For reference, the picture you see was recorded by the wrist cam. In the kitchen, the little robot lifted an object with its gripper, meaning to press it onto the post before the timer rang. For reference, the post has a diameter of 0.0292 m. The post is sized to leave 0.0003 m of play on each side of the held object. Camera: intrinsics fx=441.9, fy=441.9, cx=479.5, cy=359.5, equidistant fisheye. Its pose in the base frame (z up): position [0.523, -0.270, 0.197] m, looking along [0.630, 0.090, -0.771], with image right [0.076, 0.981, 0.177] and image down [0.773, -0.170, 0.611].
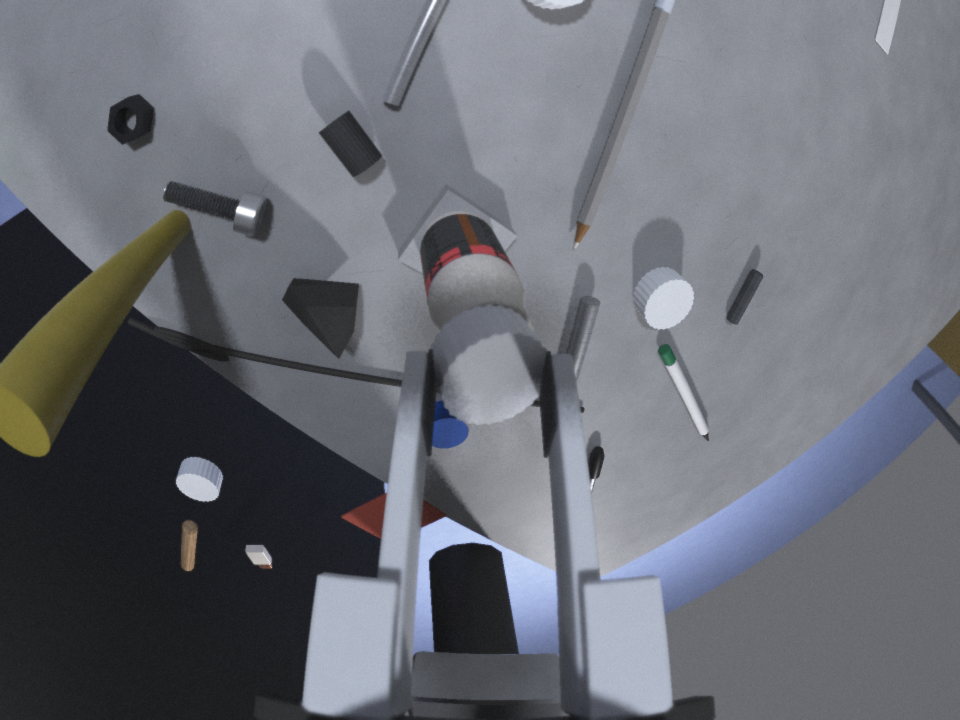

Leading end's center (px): (481, 351)
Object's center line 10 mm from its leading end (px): (491, 371)
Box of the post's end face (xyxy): [446, 304, 532, 375]
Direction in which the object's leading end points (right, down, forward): [-0.31, -0.58, 0.75]
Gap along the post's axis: 3.4 mm
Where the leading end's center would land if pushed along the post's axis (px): (479, 345)
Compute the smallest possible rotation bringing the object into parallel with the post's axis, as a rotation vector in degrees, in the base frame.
[8, 0, 0]
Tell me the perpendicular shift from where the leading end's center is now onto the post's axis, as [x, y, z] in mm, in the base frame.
[-0.8, 3.6, 0.0]
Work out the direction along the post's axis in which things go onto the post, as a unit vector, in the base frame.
[0.00, 0.00, -1.00]
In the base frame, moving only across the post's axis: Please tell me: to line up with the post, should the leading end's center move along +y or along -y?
+y
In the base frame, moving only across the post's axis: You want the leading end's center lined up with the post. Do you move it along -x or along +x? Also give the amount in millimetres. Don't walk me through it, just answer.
-x, 0.8 mm
